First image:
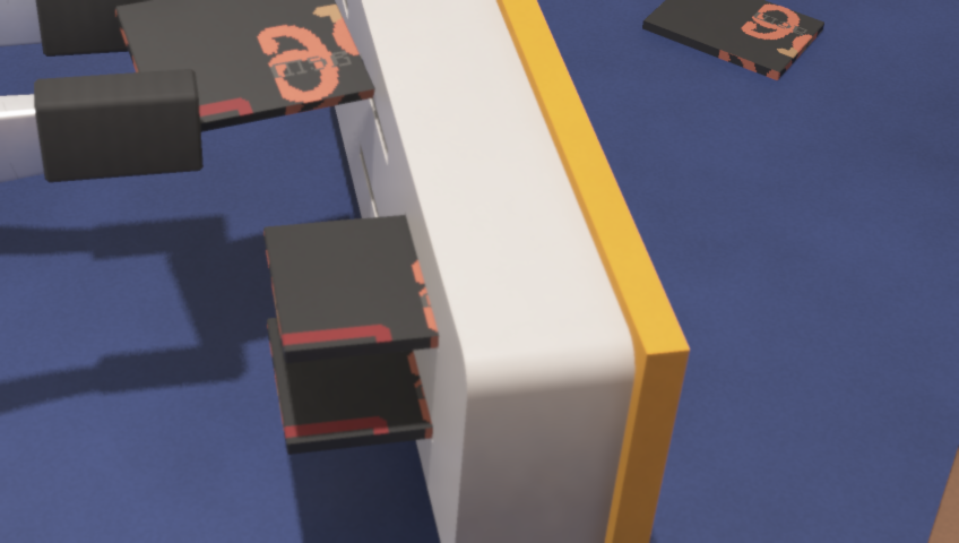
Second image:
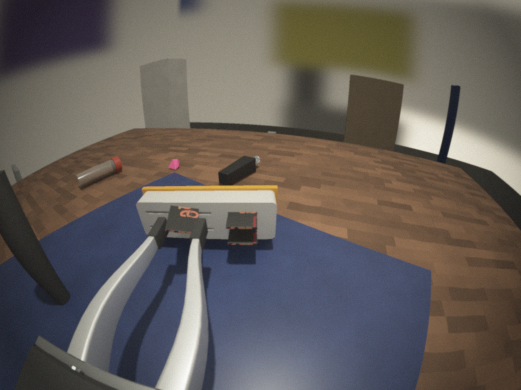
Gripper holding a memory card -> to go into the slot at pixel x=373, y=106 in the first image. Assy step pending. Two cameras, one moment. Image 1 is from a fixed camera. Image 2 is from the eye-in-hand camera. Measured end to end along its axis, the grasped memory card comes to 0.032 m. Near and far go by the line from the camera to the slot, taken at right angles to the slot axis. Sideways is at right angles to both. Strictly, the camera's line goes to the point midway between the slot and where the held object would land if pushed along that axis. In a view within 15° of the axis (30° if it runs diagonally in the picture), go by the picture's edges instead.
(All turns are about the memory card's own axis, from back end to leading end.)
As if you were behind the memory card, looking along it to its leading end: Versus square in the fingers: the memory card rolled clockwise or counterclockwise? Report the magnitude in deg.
15 degrees clockwise
